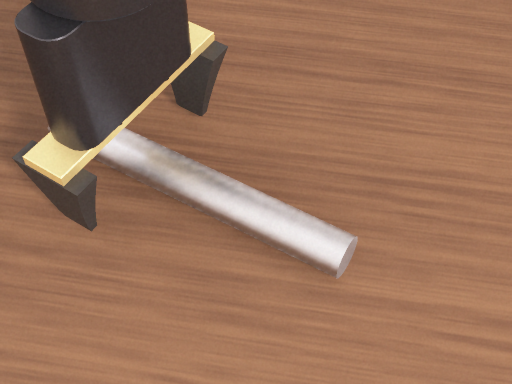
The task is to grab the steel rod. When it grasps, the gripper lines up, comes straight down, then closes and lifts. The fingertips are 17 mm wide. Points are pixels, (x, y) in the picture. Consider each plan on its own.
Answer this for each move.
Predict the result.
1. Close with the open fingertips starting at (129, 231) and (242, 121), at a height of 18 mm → It slips out of the fingers as they lift.
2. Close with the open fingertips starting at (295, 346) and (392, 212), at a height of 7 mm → It swings in the fingers, since they grip too far from its center of mass.
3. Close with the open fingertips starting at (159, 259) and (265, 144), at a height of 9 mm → It's held firmly, and lifts cleanly.
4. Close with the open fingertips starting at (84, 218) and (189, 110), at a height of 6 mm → It's held firmly, and lifts cleanly.
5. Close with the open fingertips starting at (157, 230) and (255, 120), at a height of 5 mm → It's held firmly, and lifts cleanly.
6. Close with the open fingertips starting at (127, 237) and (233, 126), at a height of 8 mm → It's held firmly, and lifts cleanly.
